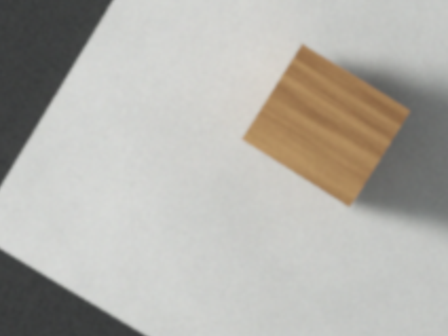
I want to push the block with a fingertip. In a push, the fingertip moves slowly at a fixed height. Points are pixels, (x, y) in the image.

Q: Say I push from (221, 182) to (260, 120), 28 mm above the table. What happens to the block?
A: It slides, and turns clockwise by about 15° (seen from above).
